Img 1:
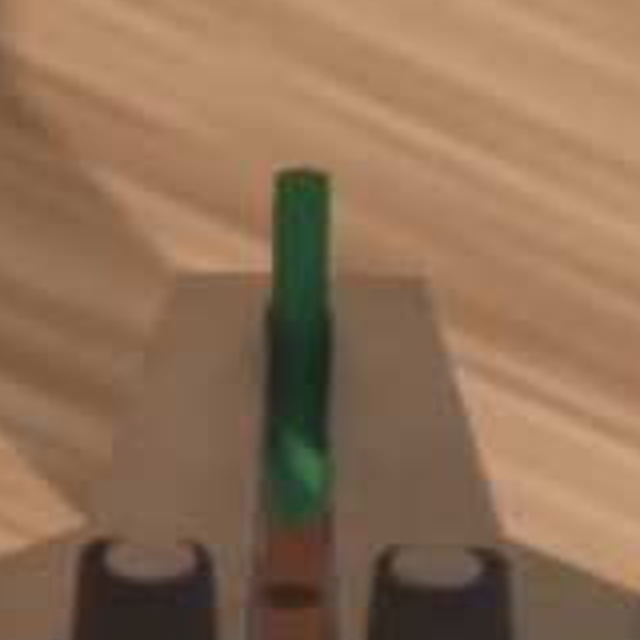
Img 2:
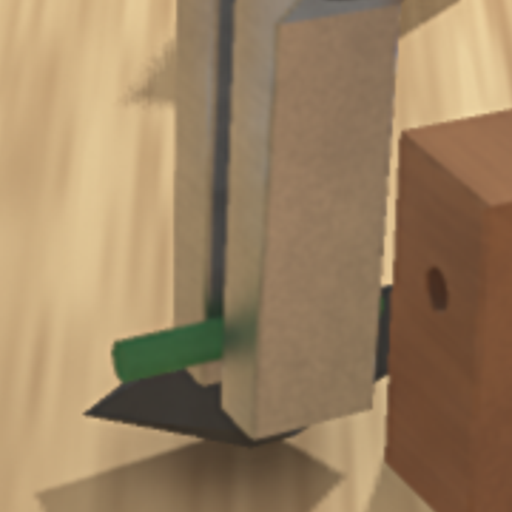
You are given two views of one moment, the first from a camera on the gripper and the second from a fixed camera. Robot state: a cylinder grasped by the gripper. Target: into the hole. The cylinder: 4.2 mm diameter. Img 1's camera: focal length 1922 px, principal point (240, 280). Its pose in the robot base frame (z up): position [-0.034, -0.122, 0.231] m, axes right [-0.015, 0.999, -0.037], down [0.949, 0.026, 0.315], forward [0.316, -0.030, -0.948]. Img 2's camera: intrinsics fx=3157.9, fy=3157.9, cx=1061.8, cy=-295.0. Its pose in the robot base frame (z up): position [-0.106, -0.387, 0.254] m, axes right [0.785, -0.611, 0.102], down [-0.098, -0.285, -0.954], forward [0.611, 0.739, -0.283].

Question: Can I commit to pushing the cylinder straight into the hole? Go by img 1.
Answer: Yes. It's lined up and straight, so push it straight in.
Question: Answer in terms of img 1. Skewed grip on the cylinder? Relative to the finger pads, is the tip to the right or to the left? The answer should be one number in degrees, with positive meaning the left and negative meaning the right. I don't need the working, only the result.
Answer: 0
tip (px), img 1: (294, 523)
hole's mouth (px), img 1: (290, 594)
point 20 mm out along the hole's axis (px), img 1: (297, 355)
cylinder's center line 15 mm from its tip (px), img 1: (298, 341)
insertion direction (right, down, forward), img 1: [-0.02, 0.95, 0.32]
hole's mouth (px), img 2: (436, 289)
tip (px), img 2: (381, 301)
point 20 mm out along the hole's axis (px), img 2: (255, 331)
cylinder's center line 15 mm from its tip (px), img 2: (244, 332)
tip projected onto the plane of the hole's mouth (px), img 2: (435, 288)
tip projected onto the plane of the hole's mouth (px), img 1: (292, 594)
